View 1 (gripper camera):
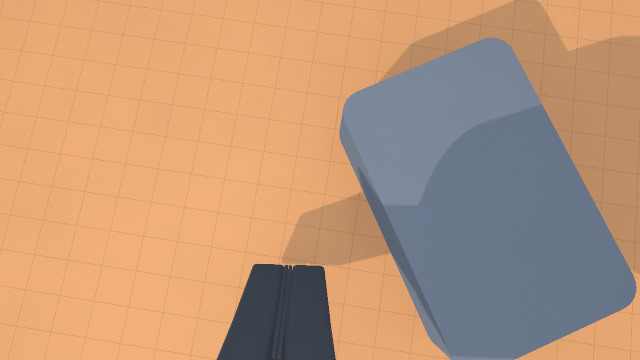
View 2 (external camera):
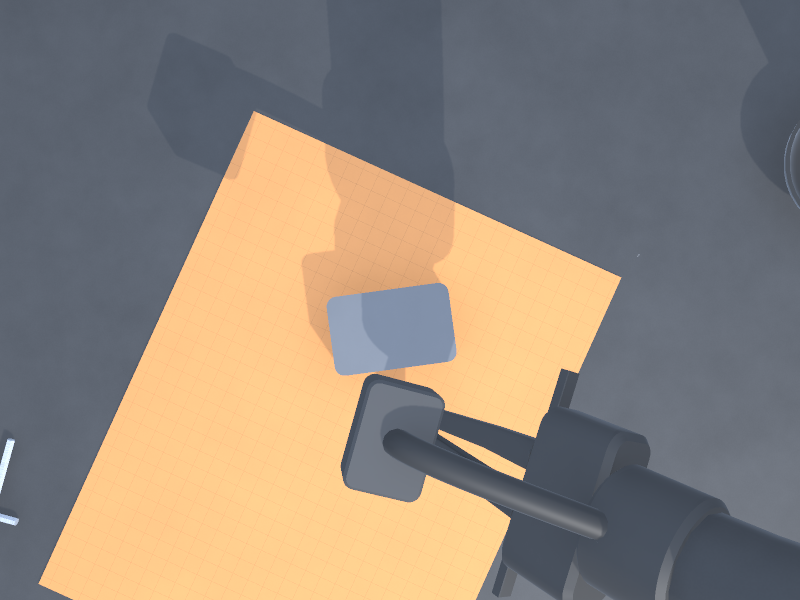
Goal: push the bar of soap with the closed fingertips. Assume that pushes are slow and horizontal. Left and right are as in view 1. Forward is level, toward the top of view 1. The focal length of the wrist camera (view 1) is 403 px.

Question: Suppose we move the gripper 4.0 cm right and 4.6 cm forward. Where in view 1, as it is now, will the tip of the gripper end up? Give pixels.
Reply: (412, 132)

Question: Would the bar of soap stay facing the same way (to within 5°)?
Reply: No

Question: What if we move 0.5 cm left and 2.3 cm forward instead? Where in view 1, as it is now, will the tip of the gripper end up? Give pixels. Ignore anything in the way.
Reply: (272, 205)

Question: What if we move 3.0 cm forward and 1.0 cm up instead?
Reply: (287, 179)
